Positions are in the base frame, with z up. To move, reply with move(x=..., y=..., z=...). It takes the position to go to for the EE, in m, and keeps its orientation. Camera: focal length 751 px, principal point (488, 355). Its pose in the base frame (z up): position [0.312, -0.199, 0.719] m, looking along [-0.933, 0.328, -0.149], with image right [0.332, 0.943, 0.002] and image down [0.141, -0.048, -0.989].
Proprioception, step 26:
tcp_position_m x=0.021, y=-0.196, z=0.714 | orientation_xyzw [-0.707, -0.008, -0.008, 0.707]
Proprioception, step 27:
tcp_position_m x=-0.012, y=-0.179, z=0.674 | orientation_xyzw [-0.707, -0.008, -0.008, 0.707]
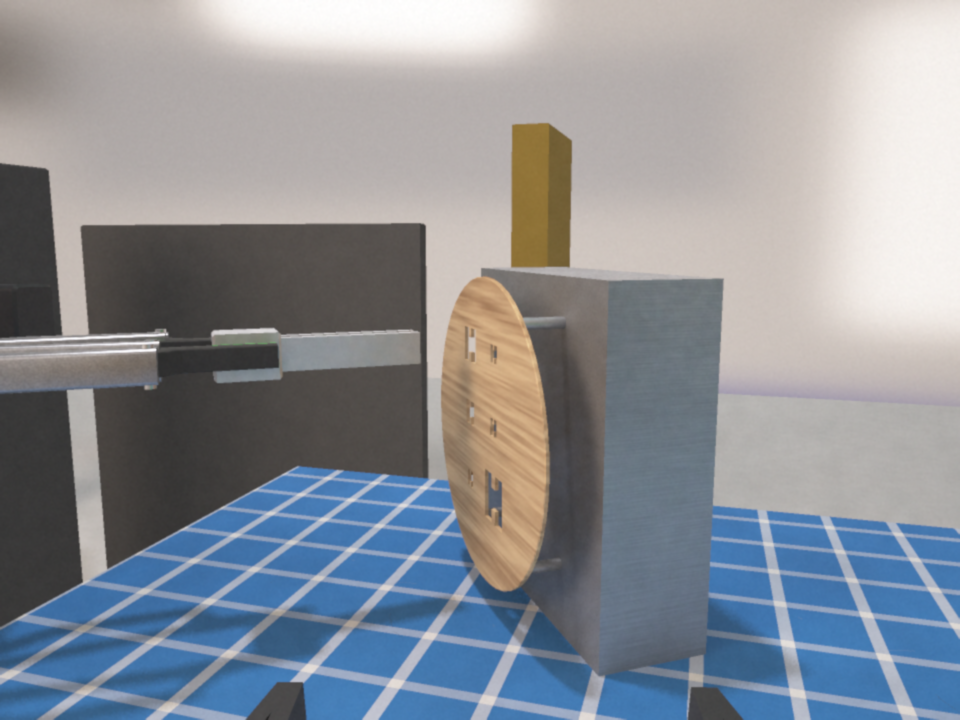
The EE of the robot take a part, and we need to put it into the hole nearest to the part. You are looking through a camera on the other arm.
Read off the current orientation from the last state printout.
[-0.707, -0.008, -0.008, 0.707]
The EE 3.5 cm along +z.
move(x=-0.012, y=-0.179, z=0.709)
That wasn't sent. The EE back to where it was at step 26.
move(x=0.021, y=-0.196, z=0.714)
